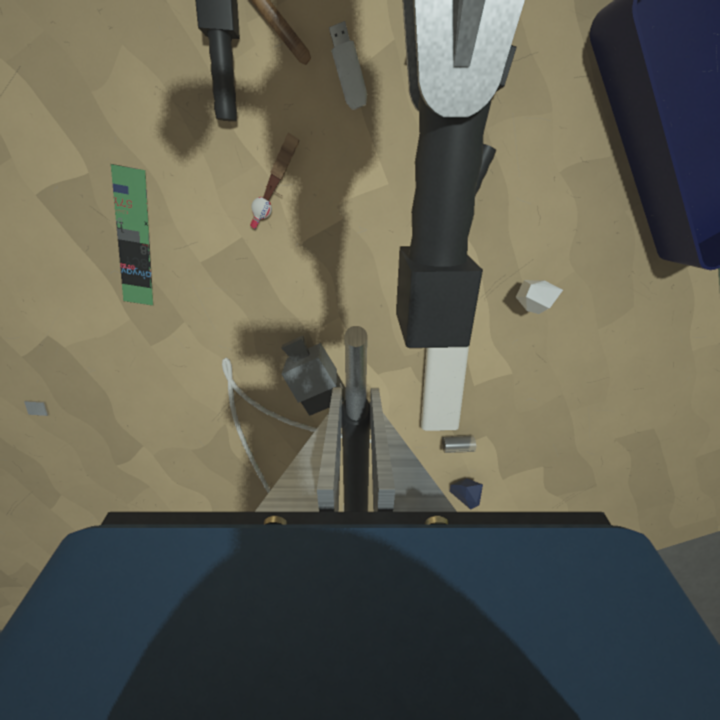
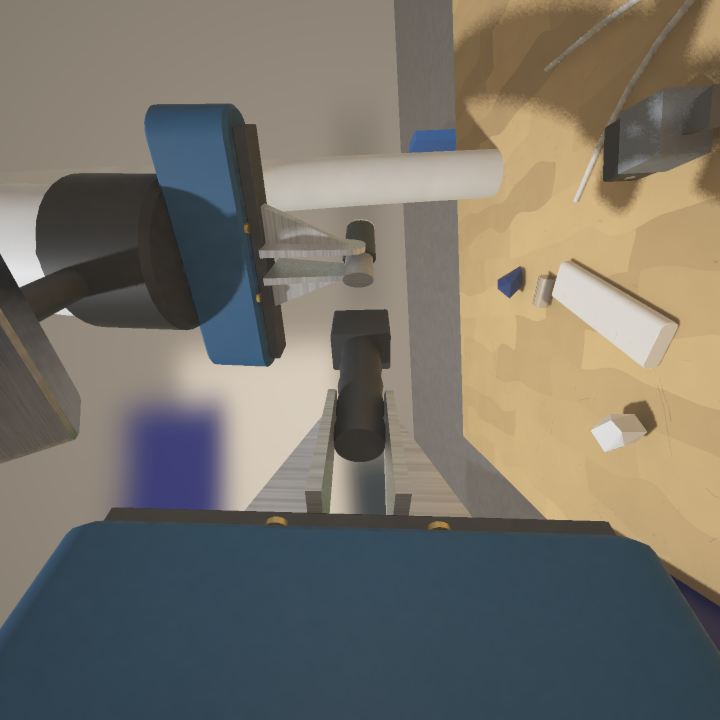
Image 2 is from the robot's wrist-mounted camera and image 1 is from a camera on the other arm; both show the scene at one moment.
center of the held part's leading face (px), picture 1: (429, 328)
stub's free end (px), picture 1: (356, 335)
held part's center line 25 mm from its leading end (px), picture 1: (438, 243)
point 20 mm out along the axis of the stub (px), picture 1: (356, 270)
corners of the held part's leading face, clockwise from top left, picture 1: (395, 312), (448, 311), (470, 347), (406, 349)
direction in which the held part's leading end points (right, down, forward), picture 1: [0.00, 0.85, 0.52]
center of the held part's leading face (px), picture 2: (361, 326)
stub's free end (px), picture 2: (358, 280)
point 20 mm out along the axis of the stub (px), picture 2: (357, 300)
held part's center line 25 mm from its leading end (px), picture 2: (360, 357)
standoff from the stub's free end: 1.7 mm
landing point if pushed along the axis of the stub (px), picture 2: (361, 325)
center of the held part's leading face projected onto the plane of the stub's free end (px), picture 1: (428, 333)
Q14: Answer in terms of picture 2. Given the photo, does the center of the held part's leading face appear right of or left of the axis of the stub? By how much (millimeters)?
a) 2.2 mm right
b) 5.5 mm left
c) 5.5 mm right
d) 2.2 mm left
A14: a
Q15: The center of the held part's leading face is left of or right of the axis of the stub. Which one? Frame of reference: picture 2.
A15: right
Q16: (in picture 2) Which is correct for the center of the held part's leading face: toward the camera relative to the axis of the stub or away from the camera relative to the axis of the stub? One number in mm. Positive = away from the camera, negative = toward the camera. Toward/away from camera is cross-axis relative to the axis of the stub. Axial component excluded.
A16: 22.1
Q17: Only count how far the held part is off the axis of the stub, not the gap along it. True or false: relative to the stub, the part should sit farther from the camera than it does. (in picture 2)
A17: False
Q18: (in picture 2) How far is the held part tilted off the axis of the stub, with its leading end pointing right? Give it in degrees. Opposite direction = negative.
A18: 0
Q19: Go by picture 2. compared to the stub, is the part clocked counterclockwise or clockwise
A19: counterclockwise
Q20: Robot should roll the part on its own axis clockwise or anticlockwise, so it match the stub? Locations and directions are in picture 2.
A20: clockwise
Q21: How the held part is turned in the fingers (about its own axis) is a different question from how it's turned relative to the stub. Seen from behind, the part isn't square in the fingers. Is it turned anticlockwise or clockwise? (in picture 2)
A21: anticlockwise
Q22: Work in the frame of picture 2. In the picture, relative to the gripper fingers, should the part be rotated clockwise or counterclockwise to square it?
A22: It should be rotated clockwise.
